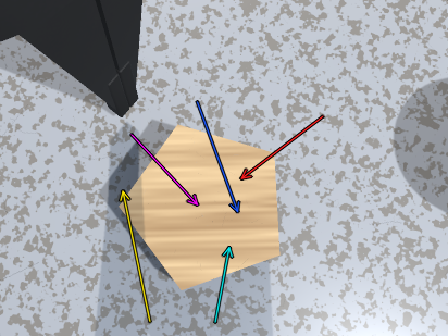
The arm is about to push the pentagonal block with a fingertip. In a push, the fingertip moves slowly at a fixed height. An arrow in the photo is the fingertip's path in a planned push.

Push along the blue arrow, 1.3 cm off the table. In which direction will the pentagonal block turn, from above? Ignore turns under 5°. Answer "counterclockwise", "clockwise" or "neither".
clockwise
